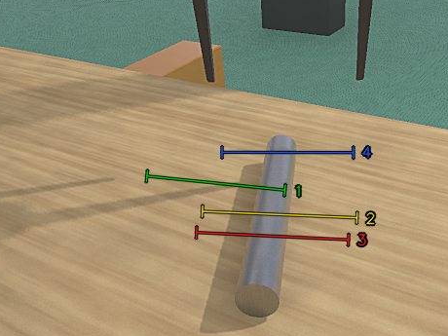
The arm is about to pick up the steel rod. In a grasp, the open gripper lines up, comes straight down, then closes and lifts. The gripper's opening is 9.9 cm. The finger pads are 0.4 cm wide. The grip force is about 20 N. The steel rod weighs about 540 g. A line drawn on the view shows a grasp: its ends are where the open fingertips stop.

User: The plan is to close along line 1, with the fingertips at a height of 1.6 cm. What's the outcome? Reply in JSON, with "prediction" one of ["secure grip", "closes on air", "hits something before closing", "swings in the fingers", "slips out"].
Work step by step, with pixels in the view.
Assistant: Open fingertips: [146, 176] and [284, 190]
Way in: a finger hits the steel rod at [284, 187].
Answer: {"prediction": "hits something before closing"}
